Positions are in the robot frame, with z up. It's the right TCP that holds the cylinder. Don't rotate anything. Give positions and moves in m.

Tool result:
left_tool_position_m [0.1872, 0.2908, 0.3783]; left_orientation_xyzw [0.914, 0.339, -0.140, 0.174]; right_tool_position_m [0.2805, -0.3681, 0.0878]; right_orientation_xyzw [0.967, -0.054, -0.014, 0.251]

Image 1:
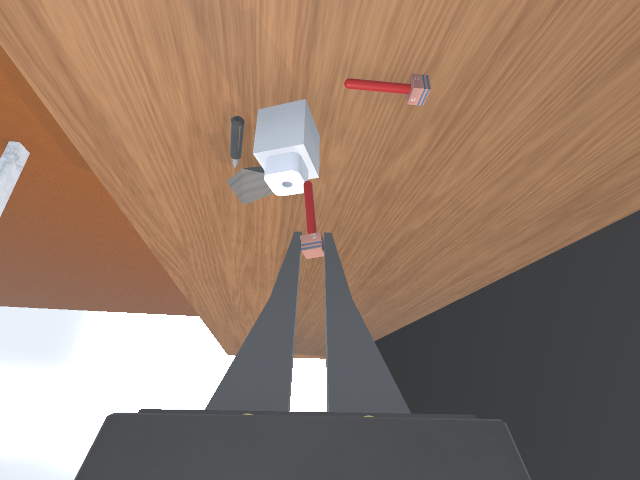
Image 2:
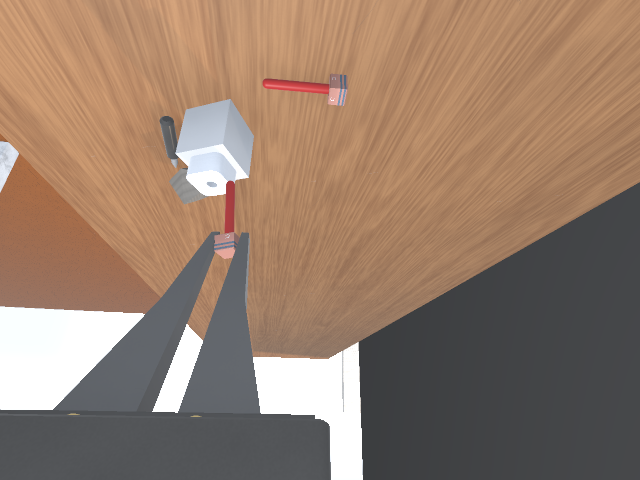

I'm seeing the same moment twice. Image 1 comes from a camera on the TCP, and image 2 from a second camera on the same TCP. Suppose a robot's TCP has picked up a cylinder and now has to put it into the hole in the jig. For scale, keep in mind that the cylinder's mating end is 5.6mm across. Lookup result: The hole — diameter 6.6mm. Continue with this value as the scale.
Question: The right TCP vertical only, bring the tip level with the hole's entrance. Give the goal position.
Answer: [0.2805, -0.3681, 0.0876]
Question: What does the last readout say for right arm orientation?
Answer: [0.967, -0.054, -0.014, 0.251]
